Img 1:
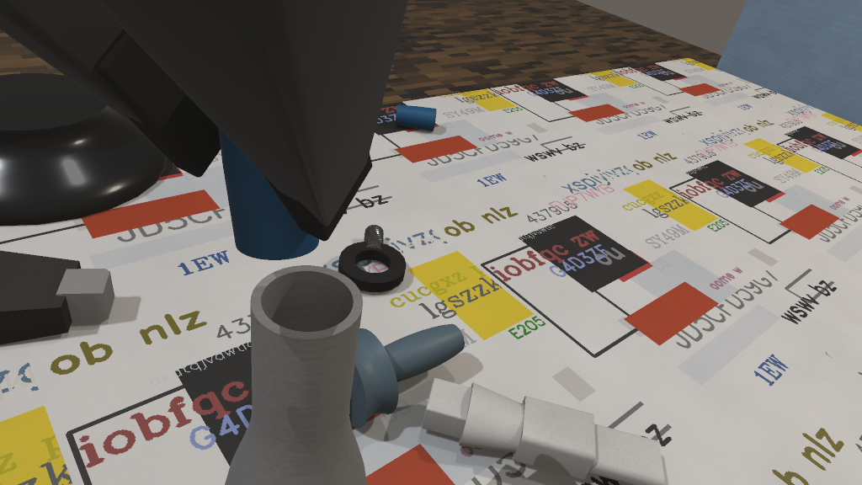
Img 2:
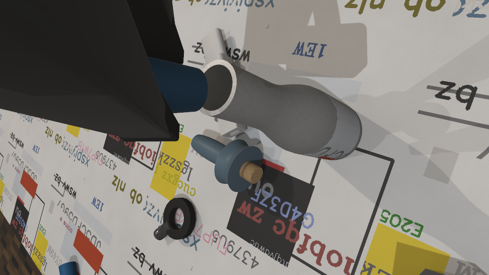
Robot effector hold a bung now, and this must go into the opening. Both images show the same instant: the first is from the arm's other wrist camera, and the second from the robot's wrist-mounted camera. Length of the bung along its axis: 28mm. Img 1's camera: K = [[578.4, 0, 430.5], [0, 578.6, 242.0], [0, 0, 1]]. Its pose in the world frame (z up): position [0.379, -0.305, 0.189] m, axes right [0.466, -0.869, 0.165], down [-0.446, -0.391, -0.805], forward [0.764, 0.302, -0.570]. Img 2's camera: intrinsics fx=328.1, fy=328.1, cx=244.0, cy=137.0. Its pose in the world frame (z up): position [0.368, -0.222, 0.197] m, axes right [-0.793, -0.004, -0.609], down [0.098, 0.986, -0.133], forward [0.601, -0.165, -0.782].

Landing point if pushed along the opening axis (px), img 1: (276, 297)
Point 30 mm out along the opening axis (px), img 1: (316, 153)
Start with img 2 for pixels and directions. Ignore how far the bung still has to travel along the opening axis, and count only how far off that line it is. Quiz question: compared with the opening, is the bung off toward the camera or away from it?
Toward it
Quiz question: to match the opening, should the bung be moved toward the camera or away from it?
Away from it
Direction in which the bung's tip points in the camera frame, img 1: [-0.08, 0.91, 0.42]
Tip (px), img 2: (193, 89)
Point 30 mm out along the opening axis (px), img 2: (141, 60)
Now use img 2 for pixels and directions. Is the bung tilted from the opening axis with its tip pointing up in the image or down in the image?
Up
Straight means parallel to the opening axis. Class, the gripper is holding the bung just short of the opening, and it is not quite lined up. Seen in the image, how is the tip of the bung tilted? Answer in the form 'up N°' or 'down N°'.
up 11.3°
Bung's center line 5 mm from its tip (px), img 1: (276, 214)
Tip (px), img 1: (277, 242)
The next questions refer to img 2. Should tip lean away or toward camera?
away
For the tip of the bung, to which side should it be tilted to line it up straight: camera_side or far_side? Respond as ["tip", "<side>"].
["tip", "far_side"]
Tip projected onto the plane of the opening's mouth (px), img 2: (220, 98)
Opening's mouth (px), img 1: (307, 299)
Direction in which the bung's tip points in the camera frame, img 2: [0.69, -0.04, 0.72]
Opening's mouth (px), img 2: (214, 87)
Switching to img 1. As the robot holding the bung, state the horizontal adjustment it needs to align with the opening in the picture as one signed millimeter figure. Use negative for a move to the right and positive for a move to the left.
-6 mm
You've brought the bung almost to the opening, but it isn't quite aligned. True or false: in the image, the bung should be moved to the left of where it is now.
False
